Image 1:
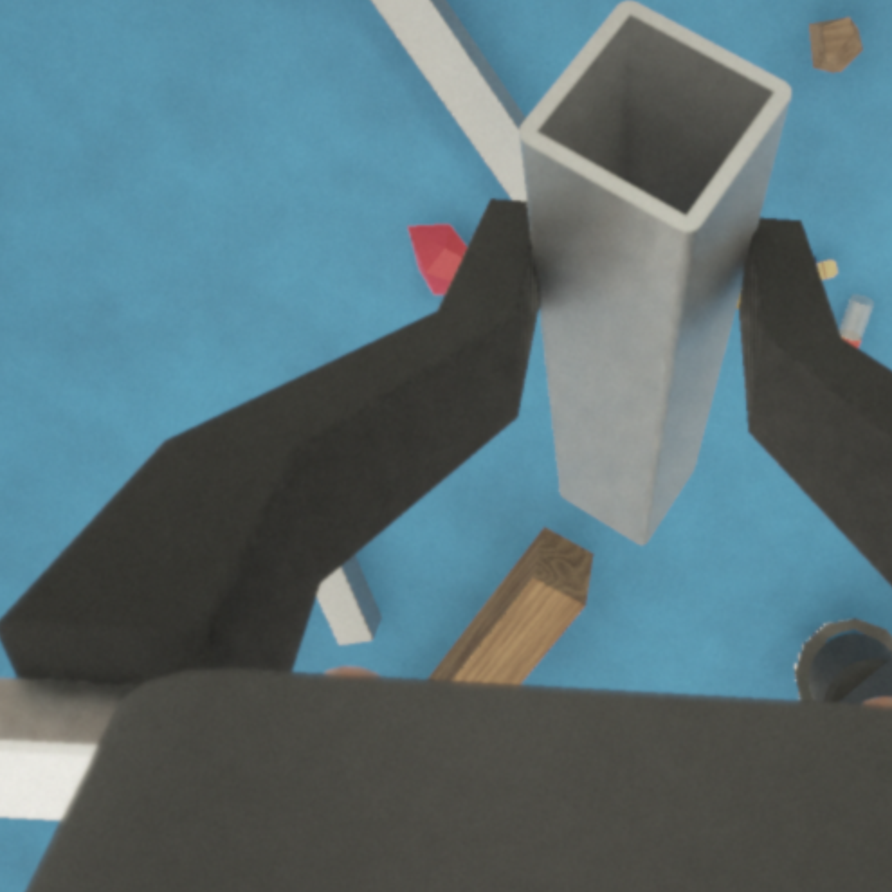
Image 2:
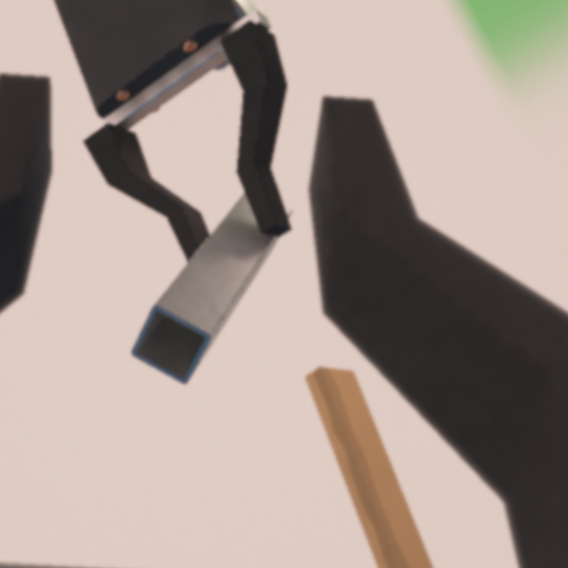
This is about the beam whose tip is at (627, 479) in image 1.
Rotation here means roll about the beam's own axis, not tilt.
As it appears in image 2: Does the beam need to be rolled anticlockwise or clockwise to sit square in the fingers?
Clockwise
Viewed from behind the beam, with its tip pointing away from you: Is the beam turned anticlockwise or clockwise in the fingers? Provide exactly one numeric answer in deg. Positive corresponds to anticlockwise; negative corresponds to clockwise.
-29
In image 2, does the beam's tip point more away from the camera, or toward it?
Toward
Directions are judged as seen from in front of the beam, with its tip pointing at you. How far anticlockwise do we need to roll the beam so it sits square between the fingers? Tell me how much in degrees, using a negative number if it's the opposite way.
-29
